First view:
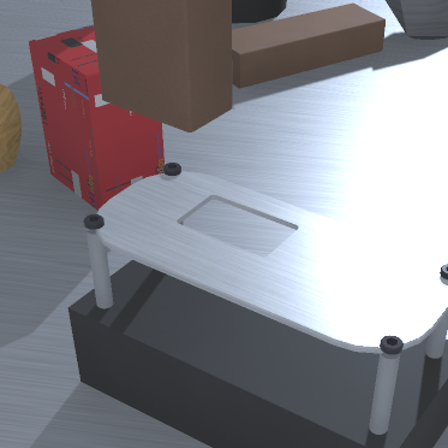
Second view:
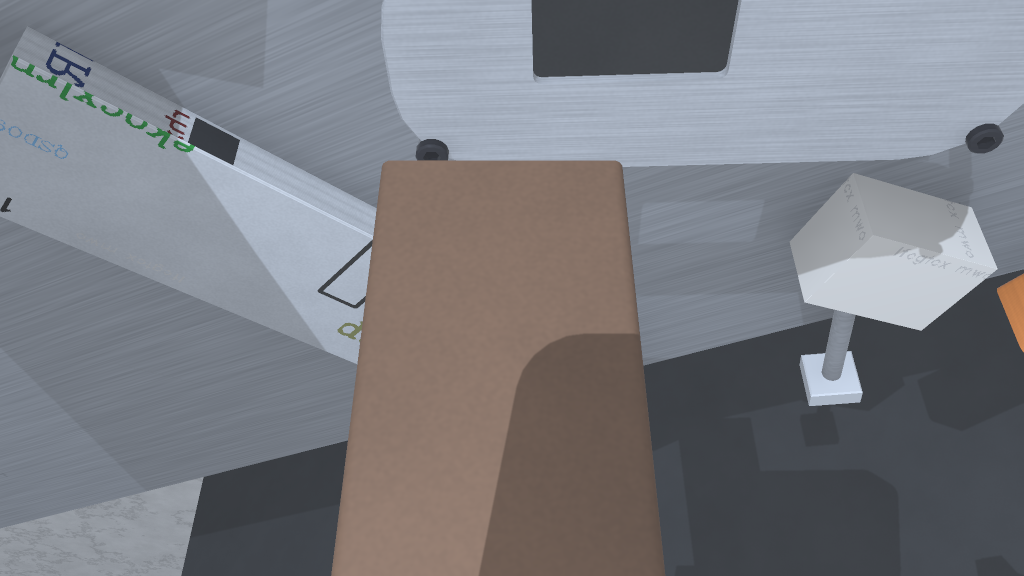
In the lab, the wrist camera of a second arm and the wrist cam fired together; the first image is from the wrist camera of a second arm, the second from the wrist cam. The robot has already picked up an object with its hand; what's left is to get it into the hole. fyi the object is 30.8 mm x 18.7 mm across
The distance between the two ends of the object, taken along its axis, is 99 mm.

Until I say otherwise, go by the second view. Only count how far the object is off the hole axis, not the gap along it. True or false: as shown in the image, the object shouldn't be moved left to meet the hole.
True

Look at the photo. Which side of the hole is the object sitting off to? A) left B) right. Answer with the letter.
A

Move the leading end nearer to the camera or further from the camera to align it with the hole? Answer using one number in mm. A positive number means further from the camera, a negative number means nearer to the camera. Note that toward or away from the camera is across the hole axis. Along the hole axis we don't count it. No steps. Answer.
-2.7

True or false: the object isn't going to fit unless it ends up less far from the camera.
True

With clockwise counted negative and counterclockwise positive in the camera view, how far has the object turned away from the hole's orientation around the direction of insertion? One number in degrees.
-2°
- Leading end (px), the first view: [167, 103]
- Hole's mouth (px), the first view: [237, 224]
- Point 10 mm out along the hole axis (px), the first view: [237, 193]
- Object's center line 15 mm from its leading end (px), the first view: [163, 47]
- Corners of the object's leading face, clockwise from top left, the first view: [99, 99], [146, 76], [234, 107], [190, 133]
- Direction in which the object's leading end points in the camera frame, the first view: [-0.05, 0.74, 0.67]
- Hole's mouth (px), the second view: [633, 32]
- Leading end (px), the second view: [502, 210]
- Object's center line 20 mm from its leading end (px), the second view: [501, 332]
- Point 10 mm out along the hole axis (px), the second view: [639, 74]
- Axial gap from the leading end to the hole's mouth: 32.6 mm
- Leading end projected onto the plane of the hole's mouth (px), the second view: [503, 57]
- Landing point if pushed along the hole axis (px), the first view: [173, 208]

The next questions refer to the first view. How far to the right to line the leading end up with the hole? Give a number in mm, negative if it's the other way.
18.4

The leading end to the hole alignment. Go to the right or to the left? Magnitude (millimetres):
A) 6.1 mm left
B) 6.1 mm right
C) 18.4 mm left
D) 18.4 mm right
D
